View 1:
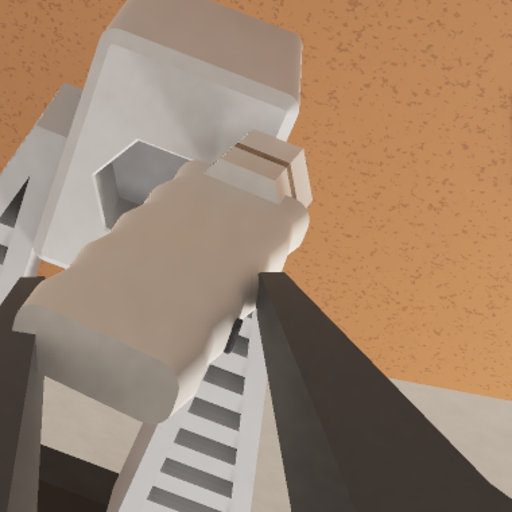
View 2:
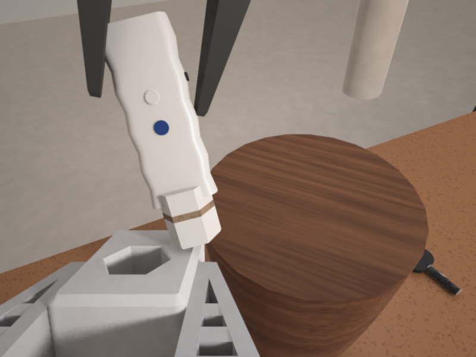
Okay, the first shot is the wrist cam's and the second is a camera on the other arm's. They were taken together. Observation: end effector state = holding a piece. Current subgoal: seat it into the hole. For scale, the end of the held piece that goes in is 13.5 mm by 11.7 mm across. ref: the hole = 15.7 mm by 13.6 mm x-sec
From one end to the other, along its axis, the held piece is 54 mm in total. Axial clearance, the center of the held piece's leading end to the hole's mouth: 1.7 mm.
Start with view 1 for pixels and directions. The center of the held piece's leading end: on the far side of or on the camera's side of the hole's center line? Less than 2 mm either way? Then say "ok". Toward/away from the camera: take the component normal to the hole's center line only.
camera's side
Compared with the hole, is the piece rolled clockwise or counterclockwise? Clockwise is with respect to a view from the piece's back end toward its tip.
counterclockwise
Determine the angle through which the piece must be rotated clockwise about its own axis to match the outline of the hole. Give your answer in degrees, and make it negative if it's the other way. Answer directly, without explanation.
4
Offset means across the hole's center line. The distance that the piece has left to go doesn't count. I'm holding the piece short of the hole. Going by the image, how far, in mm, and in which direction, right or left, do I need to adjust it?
14 mm, left
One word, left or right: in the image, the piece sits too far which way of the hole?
right
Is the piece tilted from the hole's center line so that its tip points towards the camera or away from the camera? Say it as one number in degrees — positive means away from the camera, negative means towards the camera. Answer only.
1
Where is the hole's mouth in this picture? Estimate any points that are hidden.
[148, 196]
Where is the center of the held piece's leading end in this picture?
[265, 178]
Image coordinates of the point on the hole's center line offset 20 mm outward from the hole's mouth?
[124, 262]
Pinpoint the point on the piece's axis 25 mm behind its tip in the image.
[201, 246]
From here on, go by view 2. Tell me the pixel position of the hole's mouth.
[137, 258]
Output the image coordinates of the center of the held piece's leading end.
[197, 237]
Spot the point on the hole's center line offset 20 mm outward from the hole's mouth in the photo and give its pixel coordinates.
[130, 176]
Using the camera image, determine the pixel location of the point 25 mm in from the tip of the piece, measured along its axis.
[169, 145]
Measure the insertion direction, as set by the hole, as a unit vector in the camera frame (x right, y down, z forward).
[0.00, 0.98, 0.22]
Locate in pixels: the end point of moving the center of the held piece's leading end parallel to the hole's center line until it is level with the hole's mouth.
[197, 243]
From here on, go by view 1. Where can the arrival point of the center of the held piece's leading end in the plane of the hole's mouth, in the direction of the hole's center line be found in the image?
[265, 173]
